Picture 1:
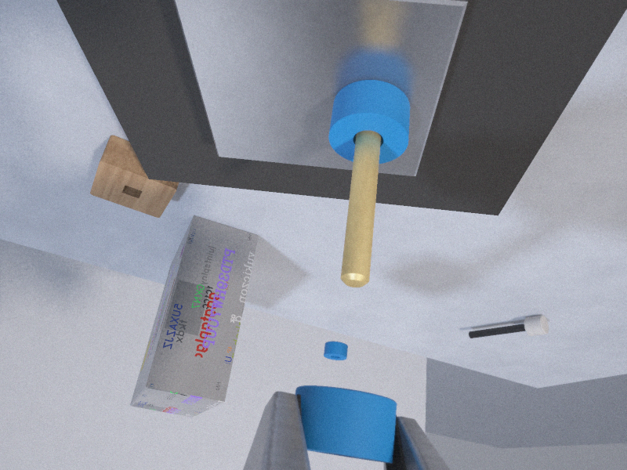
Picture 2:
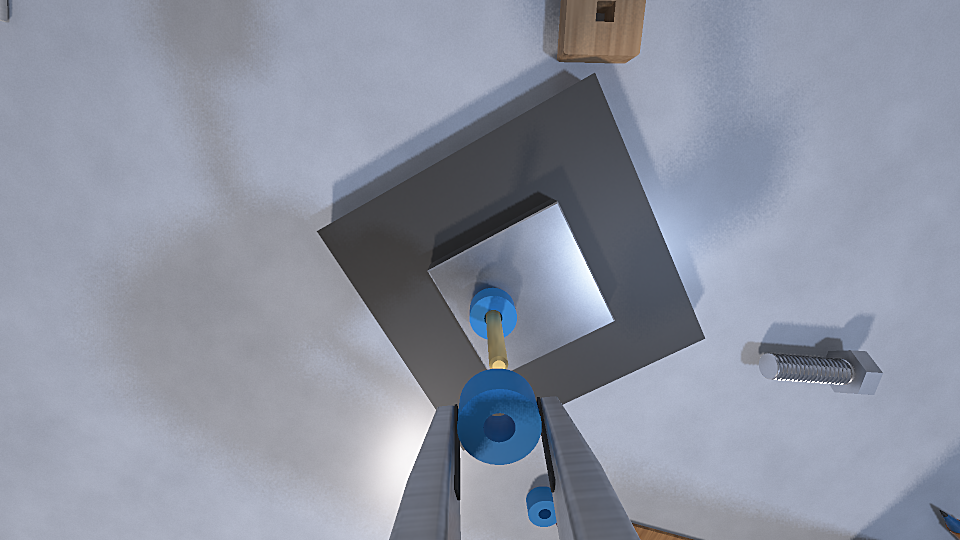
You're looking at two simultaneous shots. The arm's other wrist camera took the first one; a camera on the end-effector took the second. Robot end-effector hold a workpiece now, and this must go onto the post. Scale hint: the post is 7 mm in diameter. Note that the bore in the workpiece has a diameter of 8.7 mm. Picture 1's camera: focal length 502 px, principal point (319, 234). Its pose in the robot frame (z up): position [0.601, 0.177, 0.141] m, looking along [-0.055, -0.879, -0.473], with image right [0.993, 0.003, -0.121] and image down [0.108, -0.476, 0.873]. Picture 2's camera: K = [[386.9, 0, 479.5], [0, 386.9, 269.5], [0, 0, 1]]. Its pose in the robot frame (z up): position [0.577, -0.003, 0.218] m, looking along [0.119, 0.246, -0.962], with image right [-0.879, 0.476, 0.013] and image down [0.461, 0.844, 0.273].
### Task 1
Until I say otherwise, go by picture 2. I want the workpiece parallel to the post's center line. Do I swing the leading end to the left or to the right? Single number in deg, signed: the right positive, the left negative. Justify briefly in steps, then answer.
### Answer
Leading end at (497, 403)
10 mm back along its center line: (499, 422)
If it were straight, that would be at (499, 425)
The difference has a component of 0.1 px to the left
At about 3.67 px/mm, that's 0.1 / 3.67 = 0.0 mm
Its back end leans asin(0.0 / 10) = 0° that way
So: 0
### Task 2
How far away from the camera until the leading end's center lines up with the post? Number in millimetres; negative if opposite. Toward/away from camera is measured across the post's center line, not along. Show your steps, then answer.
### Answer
Picture 2: leading end at (497, 403), post at (498, 366)
Picture 1: leading end at (346, 395), post at (354, 283)
Let g be the gap along the axis, d the offset away from picture 2's camera, and s the offset to the right in picture 2
s ≈ -1.8 mm
In picture 2 it looks 10.5 mm out along the axis: 0.5 g + 0.87 d + 0.01 s = 10.5
In picture 1 it looks 24.9 mm out along the axis: 0.92 g - 0.36 d - 0.16 s = 24.9
Solving: g = 25.7 mm, d = -2.7 mm
So: 2.7
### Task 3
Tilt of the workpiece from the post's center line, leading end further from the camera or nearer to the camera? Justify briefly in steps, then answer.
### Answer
If it were straight, the workpiece would be seen about 35° from end-on
It's seen about 31° from end-on
Its back end leans 35 - 31 = 4° nearer to the camera, so its leading end points further from the camera
So: Further
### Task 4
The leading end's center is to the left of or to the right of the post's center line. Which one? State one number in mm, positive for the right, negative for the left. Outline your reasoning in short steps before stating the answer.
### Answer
Leading end at (497, 403), post at (498, 366)
Gap along the axis ≈ 25.7 mm
Pushed straight on, it lands at (493, 360)
Its miss has a component of 4.9 px to the left
Scale that way ≈ 2.76 px/mm
Offset = 4.9 / 2.76 = 1.8 mm
So: -1.8
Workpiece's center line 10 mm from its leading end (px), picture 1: (340, 443)
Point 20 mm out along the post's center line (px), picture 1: (346, 366)
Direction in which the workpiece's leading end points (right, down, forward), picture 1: [0.15, -0.90, 0.41]
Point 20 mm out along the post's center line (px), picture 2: (502, 399)
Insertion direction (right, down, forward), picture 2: [-0.01, -0.27, 0.96]
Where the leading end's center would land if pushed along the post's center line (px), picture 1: (355, 289)
